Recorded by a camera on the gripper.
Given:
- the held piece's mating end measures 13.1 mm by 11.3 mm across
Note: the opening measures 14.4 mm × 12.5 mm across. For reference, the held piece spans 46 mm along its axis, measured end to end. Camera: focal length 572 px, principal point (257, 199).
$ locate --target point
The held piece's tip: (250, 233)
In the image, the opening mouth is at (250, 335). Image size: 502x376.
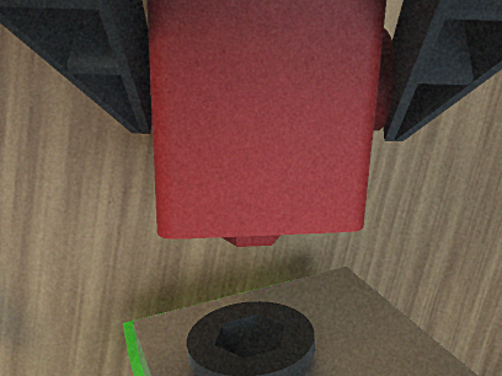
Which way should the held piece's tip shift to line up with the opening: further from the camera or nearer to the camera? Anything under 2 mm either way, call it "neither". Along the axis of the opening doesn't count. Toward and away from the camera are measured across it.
nearer

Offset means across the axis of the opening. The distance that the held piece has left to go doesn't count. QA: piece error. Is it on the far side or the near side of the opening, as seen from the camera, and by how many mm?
Far side, 4 mm
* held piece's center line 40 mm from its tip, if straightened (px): (232, 6)
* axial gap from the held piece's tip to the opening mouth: 20 mm

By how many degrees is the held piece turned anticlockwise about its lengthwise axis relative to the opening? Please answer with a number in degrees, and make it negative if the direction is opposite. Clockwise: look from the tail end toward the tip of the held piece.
-13

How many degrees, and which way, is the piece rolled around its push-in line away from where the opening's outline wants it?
13° clockwise.

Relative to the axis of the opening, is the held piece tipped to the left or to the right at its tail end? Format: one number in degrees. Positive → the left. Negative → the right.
-5

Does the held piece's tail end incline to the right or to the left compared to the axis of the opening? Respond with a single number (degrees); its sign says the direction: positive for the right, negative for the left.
+5
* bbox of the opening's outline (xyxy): [215, 315, 284, 356]
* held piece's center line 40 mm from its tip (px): (255, 5)

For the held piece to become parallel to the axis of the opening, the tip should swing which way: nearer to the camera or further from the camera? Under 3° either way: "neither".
neither
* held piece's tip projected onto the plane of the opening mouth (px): (257, 324)
